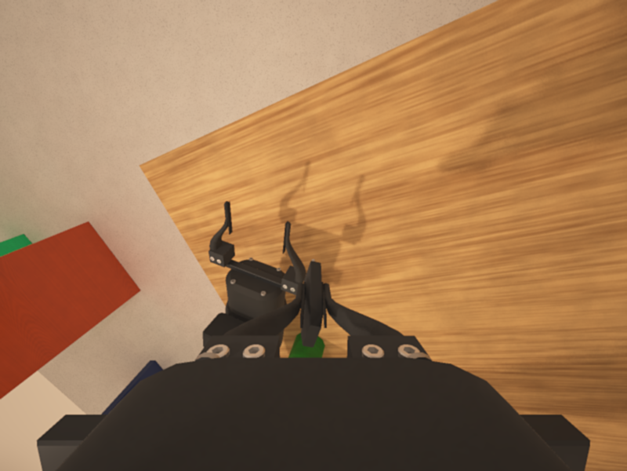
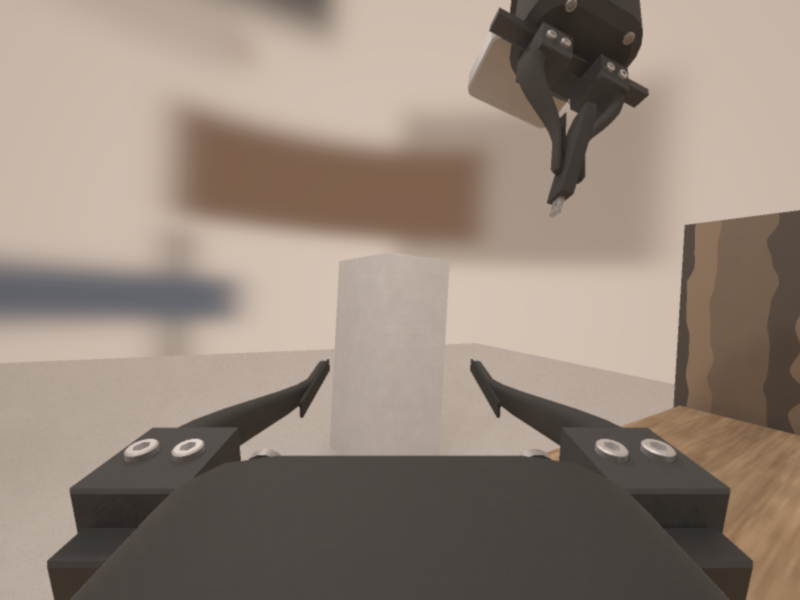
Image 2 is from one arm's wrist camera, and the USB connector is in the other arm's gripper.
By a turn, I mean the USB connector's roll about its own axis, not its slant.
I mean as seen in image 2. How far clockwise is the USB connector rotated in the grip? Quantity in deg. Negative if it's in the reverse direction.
-15

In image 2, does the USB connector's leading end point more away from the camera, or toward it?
toward
